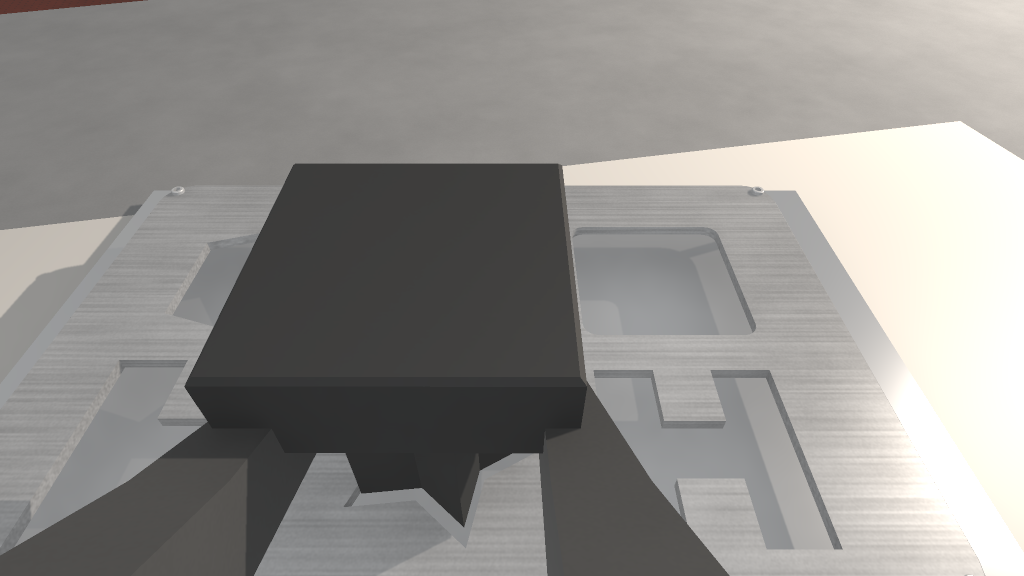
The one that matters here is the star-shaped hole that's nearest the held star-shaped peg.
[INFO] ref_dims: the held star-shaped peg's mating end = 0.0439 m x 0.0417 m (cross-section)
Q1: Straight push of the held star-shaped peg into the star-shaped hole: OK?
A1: Yes. It's lined up and straight, so slide it straight in.
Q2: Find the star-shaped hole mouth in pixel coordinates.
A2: (439, 448)
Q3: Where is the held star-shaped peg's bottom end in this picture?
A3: (441, 444)
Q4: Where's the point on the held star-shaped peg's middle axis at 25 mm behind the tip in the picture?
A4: (432, 388)
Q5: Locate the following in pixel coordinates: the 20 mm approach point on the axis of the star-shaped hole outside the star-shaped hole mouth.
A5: (432, 404)
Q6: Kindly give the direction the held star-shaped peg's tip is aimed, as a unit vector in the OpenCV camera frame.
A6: [0.00, 0.71, 0.70]
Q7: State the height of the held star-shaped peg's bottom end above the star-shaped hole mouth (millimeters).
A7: 2.3 mm
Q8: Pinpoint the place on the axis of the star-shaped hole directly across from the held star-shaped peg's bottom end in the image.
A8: (438, 444)
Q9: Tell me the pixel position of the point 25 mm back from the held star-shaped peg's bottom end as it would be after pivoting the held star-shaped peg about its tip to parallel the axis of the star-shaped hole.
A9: (432, 386)
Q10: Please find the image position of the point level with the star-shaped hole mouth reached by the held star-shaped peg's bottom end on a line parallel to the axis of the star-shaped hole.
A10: (442, 449)
